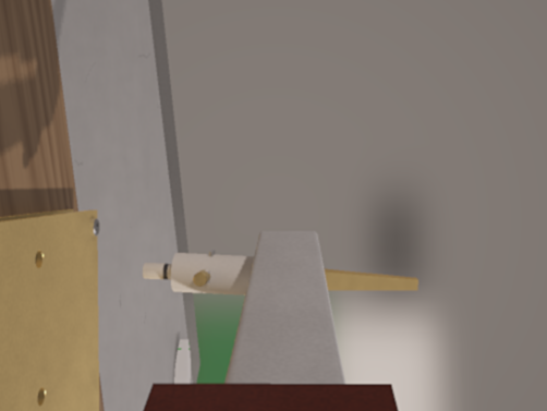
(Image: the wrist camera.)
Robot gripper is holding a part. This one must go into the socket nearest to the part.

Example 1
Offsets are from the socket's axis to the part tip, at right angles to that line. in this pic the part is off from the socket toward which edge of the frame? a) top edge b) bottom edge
b
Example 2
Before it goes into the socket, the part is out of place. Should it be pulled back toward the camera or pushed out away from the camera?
Pushed out
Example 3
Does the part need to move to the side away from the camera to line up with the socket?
Yes
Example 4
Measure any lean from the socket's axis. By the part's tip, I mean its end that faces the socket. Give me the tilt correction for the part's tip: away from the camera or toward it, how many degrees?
Toward the camera, 2°
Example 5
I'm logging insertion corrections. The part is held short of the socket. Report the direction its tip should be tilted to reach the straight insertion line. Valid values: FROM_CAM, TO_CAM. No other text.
TO_CAM
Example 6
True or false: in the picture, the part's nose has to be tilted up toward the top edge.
False
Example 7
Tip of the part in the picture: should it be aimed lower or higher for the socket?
lower
